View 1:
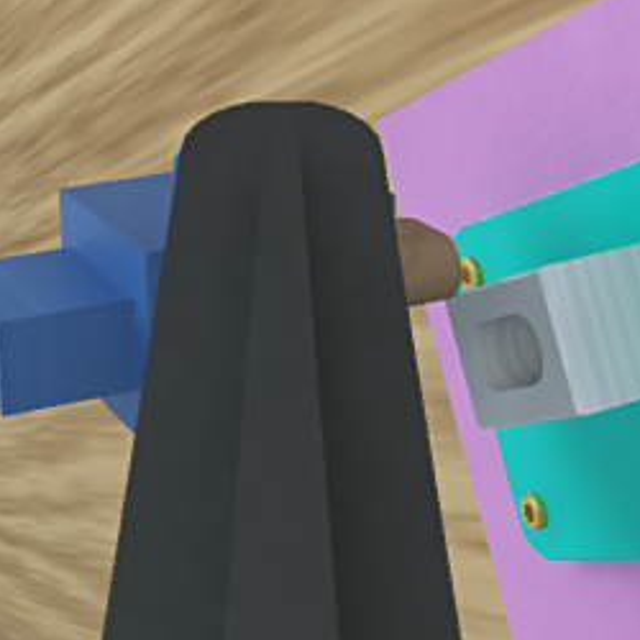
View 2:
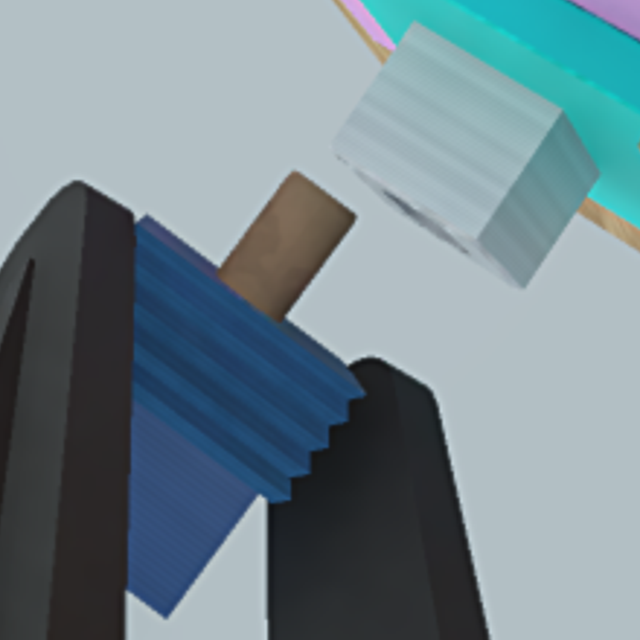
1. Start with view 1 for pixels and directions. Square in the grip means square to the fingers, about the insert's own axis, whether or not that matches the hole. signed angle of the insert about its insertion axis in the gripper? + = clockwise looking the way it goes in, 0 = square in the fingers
-17°

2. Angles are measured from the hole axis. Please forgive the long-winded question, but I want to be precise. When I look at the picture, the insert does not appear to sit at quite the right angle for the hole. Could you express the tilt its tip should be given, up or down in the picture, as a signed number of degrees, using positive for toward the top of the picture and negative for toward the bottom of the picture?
+3°

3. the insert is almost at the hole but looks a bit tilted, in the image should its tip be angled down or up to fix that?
its tip should be angled up.

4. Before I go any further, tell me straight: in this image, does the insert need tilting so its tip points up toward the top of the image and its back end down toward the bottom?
Yes

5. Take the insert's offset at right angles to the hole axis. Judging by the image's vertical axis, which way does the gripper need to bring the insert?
Down

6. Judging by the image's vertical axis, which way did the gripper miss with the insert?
Up

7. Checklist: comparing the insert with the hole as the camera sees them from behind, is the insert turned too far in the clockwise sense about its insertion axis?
Yes

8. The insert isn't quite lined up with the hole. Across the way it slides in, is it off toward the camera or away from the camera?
away
